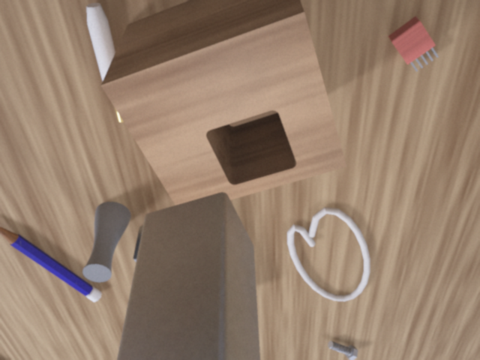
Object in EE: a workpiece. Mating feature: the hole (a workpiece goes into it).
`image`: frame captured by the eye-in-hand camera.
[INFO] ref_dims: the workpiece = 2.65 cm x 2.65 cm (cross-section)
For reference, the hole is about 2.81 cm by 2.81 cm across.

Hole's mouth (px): [252, 149]
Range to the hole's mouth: 17.5 cm
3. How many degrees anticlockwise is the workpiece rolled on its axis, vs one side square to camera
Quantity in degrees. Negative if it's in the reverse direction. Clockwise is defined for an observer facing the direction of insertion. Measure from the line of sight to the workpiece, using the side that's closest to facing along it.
25
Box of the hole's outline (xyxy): [203, 108, 298, 186]
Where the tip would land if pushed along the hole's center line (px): [206, 152]
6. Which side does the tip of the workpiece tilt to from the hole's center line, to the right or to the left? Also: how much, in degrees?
0°
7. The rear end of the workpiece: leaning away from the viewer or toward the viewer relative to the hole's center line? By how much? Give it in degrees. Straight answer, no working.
0°
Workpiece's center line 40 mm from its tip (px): [194, 350]
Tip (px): [201, 231]
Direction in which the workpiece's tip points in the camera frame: [-0.02, -0.64, 0.77]
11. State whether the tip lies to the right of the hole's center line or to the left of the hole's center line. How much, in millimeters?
Left, 18 mm
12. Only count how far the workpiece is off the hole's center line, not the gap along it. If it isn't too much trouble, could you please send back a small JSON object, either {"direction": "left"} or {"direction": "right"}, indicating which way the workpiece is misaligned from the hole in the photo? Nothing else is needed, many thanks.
{"direction": "left"}
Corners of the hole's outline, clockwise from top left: [203, 132], [277, 108], [298, 166], [230, 186]
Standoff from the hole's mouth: 41 mm
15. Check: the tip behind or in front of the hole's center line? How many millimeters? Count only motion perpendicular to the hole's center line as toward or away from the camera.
Behind, 1 mm
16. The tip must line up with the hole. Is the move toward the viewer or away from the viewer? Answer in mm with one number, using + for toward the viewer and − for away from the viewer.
1
